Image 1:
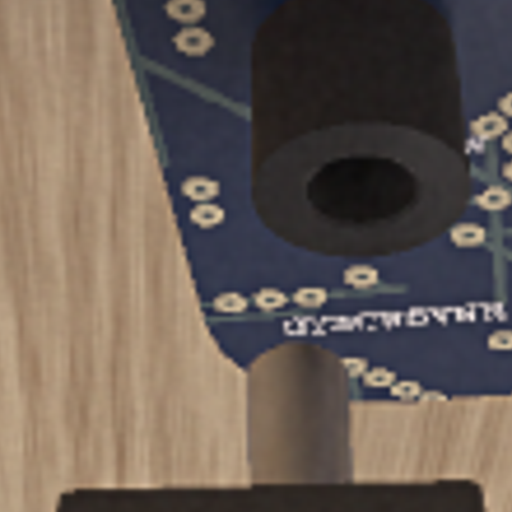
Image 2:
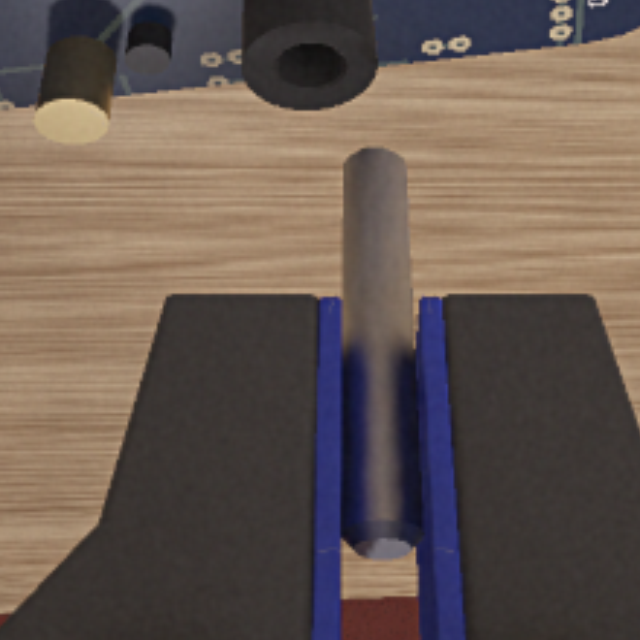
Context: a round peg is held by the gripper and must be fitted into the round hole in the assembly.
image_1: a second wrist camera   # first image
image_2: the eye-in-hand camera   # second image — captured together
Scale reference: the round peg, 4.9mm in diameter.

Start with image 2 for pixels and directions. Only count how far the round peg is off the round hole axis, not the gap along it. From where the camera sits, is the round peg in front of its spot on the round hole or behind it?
behind
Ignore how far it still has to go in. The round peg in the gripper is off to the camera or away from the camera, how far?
Away from the camera, 4 mm.
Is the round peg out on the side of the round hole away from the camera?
Yes
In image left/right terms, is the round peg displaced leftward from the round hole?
No
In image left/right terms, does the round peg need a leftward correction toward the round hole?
Yes
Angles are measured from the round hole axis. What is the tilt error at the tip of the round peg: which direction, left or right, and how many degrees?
Right, 3°
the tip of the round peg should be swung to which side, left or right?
left
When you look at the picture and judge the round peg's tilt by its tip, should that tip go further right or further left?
The tip should go further left.
